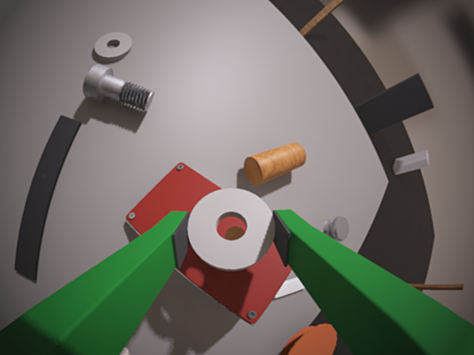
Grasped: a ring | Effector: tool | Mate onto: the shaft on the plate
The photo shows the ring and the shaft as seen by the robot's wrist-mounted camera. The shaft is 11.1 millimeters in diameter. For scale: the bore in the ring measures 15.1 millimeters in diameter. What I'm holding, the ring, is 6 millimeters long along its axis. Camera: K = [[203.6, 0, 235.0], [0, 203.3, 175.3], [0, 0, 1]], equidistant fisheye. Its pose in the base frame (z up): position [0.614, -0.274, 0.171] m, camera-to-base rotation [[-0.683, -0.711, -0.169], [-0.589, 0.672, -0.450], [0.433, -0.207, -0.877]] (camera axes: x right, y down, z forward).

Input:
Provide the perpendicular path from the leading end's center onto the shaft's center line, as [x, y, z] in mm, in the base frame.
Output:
[-1.8, -0.6, 1.1]
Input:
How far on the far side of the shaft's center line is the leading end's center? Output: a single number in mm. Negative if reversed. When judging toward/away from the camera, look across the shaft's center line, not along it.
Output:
0.8
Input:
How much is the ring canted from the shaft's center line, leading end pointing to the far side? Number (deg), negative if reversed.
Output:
-2
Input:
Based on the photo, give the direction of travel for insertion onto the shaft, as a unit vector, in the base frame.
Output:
[-0.52, 0.00, -0.85]
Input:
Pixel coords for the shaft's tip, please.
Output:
(235, 235)
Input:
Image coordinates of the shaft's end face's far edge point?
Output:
(235, 226)
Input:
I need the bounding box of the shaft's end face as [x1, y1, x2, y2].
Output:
[225, 226, 245, 245]
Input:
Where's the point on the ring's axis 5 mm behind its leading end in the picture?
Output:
(231, 226)
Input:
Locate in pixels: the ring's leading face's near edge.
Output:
(231, 271)
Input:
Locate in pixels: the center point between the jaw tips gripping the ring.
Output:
(231, 225)
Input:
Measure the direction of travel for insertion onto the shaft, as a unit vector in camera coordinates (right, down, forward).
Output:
[-0.01, 0.55, 0.84]
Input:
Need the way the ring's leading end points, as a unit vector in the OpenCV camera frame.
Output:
[-0.01, 0.58, 0.82]
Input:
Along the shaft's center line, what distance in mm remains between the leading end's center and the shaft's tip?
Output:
7.8 mm
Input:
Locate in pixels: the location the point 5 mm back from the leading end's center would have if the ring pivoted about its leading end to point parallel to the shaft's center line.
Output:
(231, 227)
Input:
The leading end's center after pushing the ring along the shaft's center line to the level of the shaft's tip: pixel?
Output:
(231, 234)
